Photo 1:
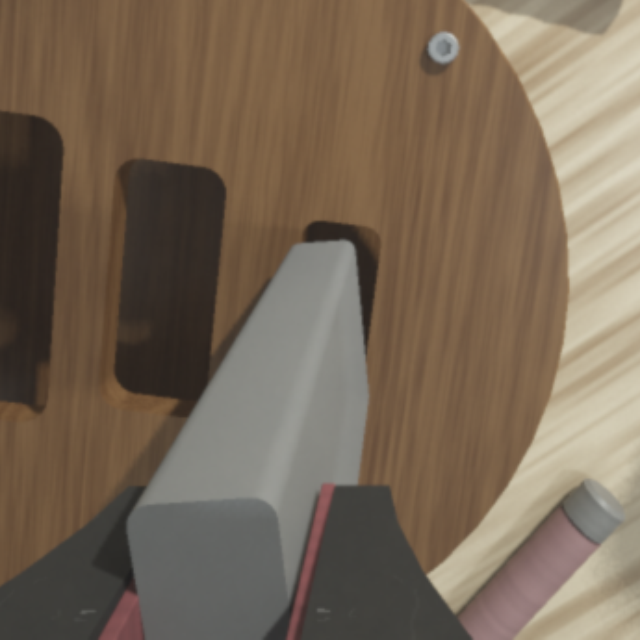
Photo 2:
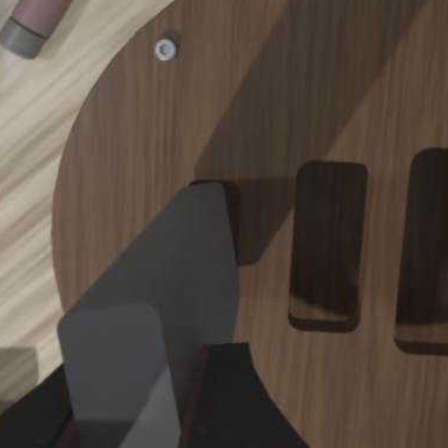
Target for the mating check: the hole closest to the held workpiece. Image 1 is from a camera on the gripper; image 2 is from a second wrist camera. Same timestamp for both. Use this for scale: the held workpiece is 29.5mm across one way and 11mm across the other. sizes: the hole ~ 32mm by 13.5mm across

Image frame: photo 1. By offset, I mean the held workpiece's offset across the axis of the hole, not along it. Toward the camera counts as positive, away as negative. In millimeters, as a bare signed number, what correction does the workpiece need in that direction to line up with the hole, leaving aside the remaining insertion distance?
1.1

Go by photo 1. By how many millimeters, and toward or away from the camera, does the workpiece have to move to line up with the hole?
1.1 mm toward the camera.

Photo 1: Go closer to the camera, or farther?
Closer.

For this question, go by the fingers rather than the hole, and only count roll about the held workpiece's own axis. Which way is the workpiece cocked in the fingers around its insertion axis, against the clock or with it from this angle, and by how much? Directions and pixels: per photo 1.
Against the clock, 4°

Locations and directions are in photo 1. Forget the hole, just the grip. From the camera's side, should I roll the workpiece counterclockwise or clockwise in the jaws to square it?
clockwise

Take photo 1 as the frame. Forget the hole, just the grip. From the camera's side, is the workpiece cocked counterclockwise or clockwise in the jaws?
counterclockwise

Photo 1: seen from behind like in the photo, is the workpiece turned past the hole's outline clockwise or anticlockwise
anticlockwise

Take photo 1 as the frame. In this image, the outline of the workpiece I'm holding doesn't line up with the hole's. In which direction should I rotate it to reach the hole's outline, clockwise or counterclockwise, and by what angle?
Clockwise, 12°.

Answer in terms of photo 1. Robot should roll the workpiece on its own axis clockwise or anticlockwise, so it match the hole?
clockwise

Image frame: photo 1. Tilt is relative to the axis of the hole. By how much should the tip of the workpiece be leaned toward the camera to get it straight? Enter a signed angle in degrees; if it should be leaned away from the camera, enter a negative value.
-2°
